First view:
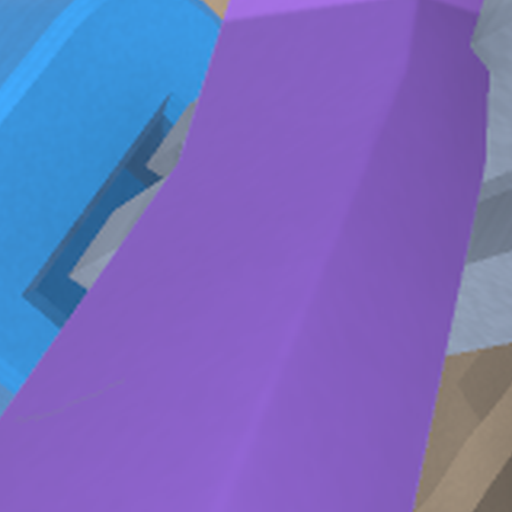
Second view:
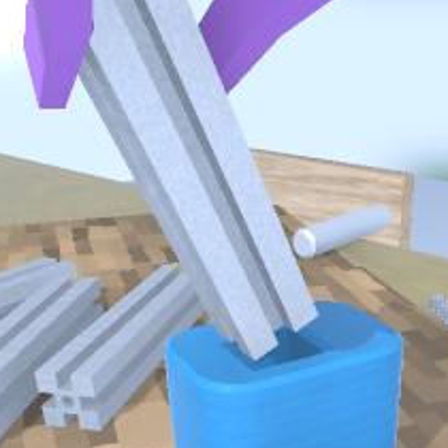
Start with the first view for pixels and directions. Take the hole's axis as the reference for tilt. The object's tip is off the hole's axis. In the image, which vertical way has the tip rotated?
Down
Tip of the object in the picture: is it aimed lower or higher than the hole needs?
lower
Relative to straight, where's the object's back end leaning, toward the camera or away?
It's leaning toward the camera.
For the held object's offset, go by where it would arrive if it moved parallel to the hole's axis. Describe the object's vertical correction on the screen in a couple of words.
Move it down
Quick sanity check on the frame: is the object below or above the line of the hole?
Above
